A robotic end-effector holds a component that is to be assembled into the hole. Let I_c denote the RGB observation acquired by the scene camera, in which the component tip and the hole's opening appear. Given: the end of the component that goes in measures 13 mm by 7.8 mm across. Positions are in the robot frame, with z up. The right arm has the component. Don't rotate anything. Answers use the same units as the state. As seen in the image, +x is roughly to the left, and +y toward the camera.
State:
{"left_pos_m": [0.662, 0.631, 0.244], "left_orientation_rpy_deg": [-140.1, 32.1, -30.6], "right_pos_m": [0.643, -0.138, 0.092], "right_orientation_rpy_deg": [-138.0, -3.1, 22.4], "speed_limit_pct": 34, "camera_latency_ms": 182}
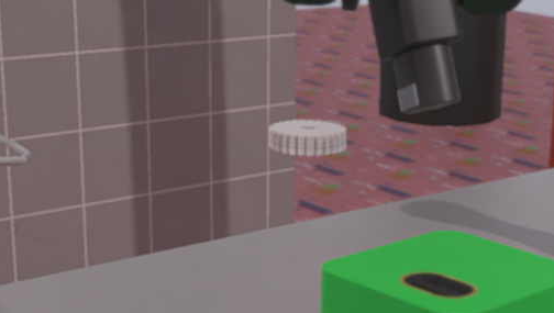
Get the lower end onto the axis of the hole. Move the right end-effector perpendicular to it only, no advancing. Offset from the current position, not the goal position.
[-0.003, 0.002, 0.000]
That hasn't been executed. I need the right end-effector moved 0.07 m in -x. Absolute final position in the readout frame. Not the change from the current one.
[0.573, -0.138, 0.092]
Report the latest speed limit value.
34%
